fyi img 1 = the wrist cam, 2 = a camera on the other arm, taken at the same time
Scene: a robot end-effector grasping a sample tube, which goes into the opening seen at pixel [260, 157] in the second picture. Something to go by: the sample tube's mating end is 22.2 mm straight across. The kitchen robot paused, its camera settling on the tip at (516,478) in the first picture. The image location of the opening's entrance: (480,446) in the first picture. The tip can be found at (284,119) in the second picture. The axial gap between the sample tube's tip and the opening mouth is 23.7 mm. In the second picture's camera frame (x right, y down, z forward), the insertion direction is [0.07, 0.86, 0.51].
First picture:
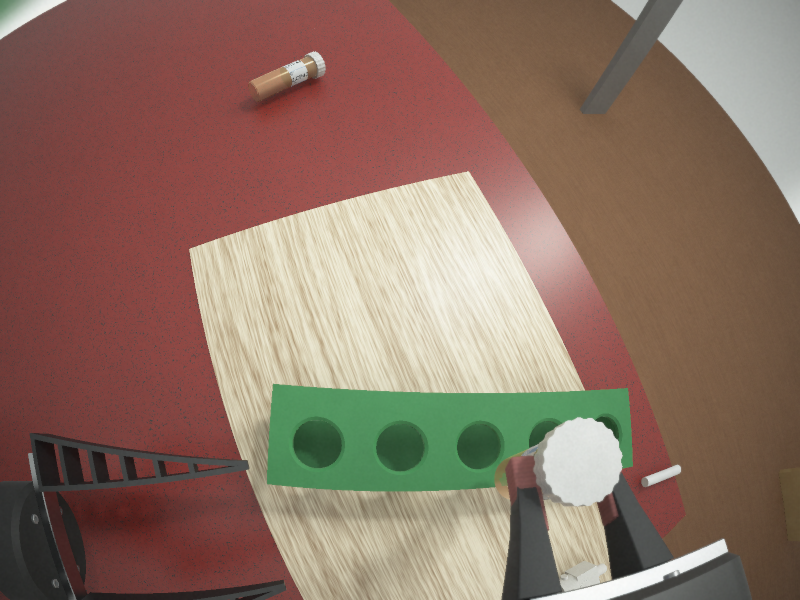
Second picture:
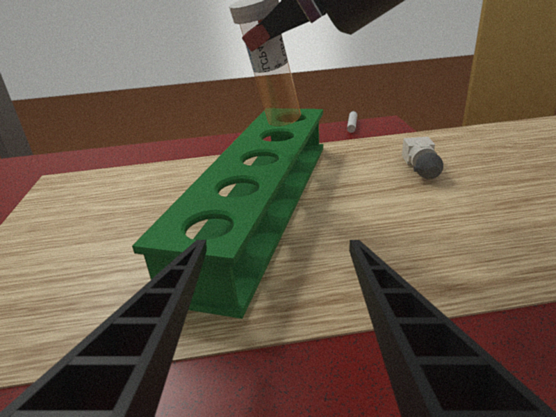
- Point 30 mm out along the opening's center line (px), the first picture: (502,446)
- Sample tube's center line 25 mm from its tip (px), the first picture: (532,474)
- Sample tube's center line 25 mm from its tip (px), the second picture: (275,83)
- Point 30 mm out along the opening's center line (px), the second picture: (256,113)
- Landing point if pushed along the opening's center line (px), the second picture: (286,152)
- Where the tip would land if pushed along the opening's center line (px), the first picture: (497,474)
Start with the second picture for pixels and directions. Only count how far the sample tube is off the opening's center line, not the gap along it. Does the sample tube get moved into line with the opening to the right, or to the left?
left
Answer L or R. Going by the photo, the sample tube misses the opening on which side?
R
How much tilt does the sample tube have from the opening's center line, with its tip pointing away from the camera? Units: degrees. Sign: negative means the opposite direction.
6
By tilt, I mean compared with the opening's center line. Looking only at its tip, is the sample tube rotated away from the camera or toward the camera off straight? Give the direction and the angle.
Away from the camera, 6°
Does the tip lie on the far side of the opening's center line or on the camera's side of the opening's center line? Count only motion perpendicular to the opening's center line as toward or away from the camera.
Far side
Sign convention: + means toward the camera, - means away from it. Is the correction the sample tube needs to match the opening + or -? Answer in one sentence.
The correction is +.
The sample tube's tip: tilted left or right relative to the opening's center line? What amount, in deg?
Right, 11 degrees
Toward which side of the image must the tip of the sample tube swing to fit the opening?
Left
